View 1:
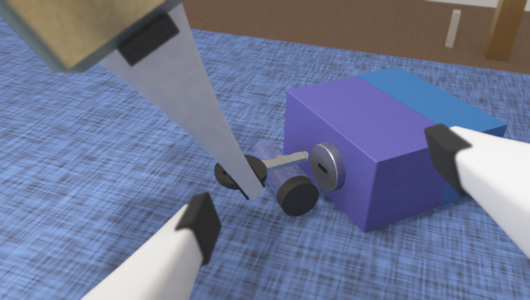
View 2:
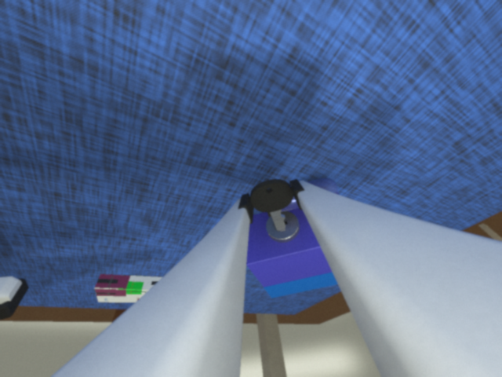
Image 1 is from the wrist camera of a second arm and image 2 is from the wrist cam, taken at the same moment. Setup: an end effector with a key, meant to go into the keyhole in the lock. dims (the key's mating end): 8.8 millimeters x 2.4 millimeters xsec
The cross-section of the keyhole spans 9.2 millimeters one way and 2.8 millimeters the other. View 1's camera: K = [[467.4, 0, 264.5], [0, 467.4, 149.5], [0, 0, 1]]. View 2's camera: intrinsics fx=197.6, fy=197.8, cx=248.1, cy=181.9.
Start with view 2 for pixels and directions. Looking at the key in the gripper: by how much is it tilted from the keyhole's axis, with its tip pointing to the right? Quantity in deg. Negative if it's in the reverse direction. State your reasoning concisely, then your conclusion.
Tip at x=283, y=229
50 mm back along its center line: x=267, y=184
If it were straight, that would be at x=267, y=184
The difference has a component of 0.0 px to the left
At about 1.75 px/mm, that's 0.0 / 1.75 = 0.0 mm
Its tail end leans asin(0.0 / 50) = 0° that way
Final answer: 0
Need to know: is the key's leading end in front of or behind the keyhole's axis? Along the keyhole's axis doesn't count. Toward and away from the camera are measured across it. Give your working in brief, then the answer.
View 2: tip at x=283, y=229, keyhole at x=281, y=224
View 1: tip at x=307, y=154, keyhole at x=322, y=168
Let g be the gap along the axis, d the offset away from view 2's camera, and s the offset to the right in view 2
s ≈ -0.3 mm
In view 2 it looks -4.1 mm out along the axis: 0.55 g + 0.84 d = -4.1
In view 1 it looks 6.0 mm out along the axis: 0.87 g + 0.29 d + 0.4 s = 6.0
Solving: g = 11.1 mm, d = -12.1 mm
Final answer: In front
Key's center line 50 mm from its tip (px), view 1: x=220, y=176
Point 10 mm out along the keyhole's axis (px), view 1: x=307, y=172
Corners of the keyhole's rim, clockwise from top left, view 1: x=318, y=162, x=327, y=170, x=327, y=174, x=318, y=166
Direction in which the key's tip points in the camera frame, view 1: [0.89, -0.22, 0.39]
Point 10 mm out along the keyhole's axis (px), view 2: x=279, y=217
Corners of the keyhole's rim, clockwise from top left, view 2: x=276, y=224, x=286, y=221, x=287, y=224, x=276, y=226
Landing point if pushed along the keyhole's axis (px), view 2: x=286, y=236
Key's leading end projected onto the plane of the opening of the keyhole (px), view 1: x=324, y=149
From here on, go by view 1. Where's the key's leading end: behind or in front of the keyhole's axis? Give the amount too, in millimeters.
In front, 7.1 mm
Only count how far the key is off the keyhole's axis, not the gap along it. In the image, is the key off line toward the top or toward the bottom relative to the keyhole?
Toward the top
